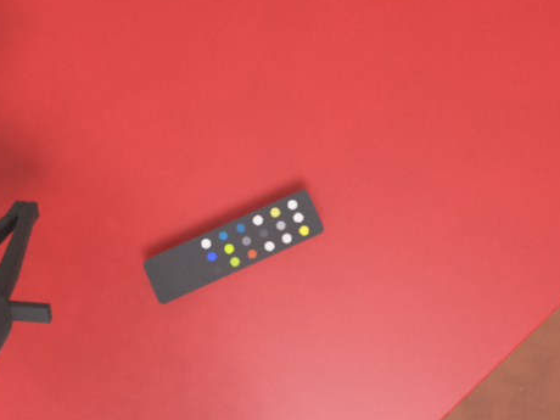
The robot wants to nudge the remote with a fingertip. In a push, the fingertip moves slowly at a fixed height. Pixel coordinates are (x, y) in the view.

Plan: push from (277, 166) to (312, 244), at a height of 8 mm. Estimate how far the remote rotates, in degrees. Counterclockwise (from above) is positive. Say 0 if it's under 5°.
-34
